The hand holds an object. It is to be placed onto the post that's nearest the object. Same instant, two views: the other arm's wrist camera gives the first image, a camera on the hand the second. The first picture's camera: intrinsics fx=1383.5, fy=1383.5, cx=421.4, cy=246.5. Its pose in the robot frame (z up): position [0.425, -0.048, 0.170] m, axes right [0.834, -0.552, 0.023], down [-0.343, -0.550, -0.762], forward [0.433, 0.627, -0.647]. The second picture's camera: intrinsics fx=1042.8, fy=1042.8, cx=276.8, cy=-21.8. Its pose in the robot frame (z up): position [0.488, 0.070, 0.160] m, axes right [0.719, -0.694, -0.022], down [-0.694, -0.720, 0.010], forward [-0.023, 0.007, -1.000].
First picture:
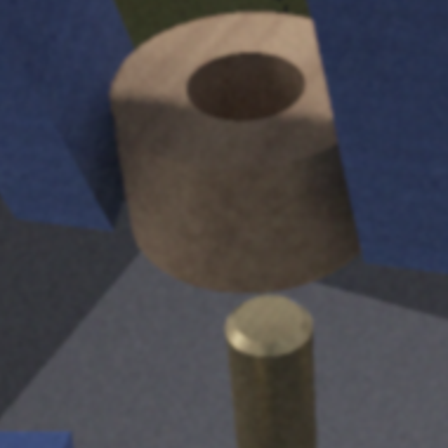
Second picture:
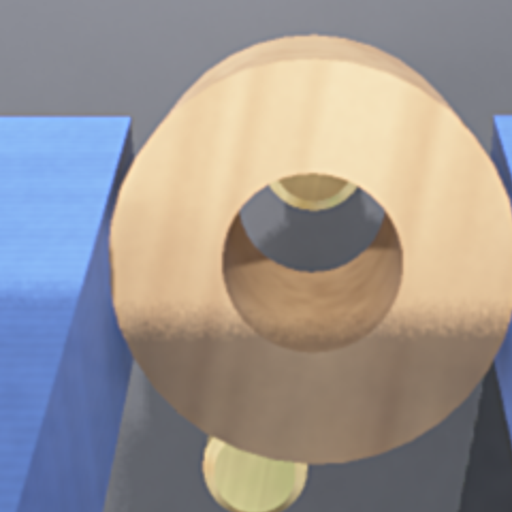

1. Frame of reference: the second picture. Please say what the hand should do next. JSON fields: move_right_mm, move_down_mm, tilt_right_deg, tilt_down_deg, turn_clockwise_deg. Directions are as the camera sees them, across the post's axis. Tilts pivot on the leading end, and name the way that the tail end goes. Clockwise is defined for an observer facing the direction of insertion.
{"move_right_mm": 0.4, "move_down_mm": -0.2, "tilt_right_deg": 1, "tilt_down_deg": -2, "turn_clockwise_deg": 0}
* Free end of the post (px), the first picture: (268, 318)
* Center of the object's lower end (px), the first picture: (257, 209)
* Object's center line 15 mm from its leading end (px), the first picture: (246, 93)
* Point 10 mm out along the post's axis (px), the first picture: (264, 251)
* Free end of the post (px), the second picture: (313, 160)
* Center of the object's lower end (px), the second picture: (311, 200)
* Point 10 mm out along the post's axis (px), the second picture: (315, 182)
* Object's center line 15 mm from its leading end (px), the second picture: (312, 258)
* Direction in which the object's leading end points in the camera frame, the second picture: [0.03, -0.04, 1.00]
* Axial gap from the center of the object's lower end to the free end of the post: 16 mm
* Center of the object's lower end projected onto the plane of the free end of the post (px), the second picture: (309, 162)
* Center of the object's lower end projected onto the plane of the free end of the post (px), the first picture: (265, 319)
